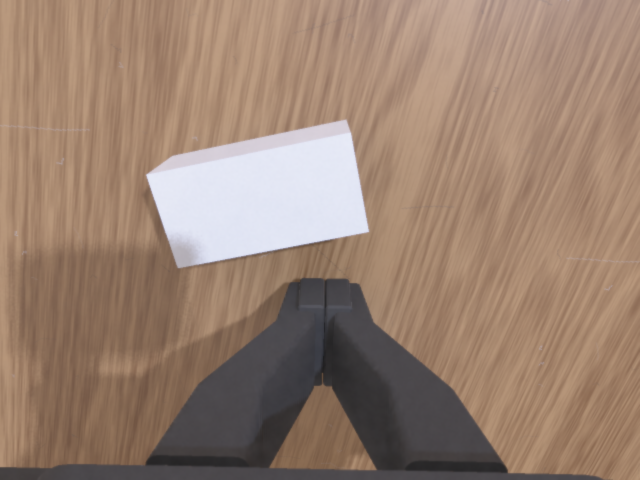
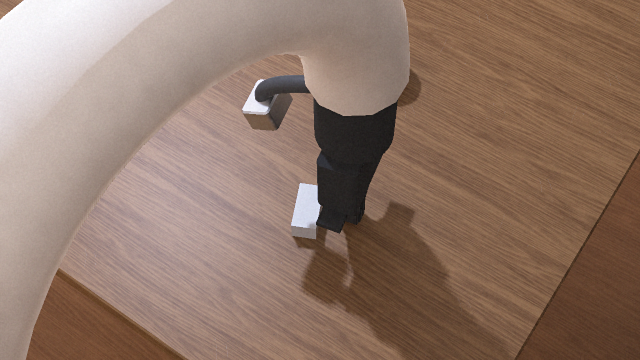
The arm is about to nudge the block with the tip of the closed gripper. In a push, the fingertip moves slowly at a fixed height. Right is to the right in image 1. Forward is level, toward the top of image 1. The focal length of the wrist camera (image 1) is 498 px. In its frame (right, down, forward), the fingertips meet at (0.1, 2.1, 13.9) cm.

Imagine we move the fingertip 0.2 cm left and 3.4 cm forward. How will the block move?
It slides, and turns counterclockwise by about 35° (seen from above).
